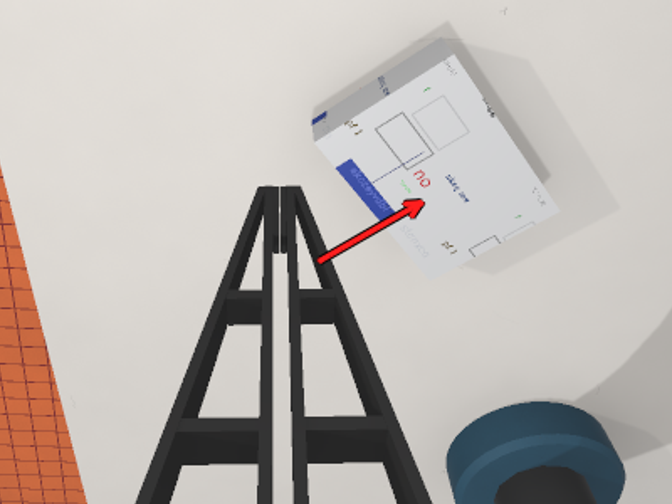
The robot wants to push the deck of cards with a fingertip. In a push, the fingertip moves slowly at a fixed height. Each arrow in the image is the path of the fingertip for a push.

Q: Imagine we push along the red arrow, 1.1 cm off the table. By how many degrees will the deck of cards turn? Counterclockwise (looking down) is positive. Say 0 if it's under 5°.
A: 14
